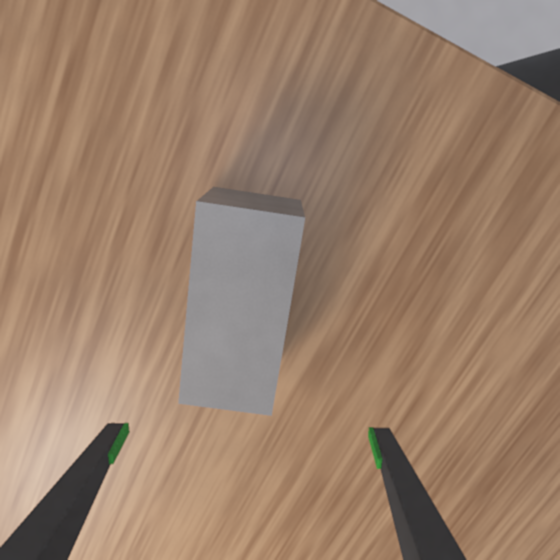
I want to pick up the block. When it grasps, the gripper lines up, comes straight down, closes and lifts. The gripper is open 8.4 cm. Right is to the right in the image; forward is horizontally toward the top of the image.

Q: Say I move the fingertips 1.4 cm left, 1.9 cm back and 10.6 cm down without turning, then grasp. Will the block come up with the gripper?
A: Yes.

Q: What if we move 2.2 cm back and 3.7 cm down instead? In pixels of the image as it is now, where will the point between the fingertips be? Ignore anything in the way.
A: [255, 416]

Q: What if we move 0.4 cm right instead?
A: [260, 429]

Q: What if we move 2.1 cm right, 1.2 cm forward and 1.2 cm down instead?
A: [308, 381]

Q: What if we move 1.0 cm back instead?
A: [249, 452]
